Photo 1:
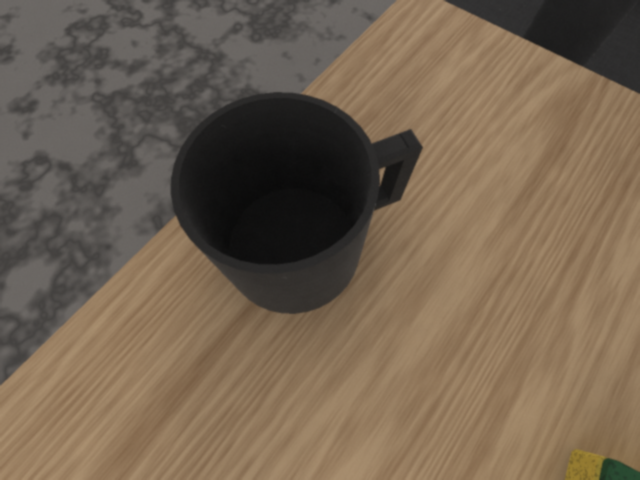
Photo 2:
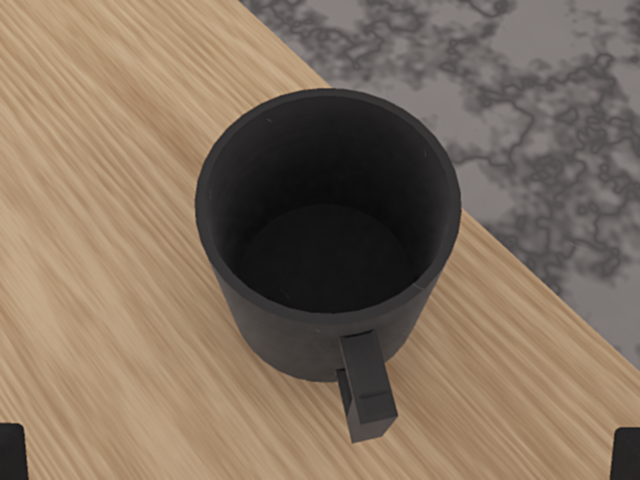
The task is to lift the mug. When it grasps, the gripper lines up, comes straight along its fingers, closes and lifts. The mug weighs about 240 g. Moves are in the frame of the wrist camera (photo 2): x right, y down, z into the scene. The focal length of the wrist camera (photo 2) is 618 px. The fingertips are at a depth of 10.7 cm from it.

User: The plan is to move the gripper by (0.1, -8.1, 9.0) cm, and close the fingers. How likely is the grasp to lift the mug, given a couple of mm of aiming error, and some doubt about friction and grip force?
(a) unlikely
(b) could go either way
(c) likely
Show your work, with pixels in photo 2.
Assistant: Open fingertips: (165, 103) and (481, 105)
Their height above the table: 10.5 cm
Way in: clear.
Between the pads: nothing. They close 1.8 cm short of it.
Answer: a

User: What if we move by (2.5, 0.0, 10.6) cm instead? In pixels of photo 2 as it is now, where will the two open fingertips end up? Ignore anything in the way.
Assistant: (246, 347) and (538, 349)

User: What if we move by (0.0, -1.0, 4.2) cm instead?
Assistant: (109, 353) and (528, 356)

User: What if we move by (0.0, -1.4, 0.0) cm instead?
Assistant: (27, 373) and (610, 377)
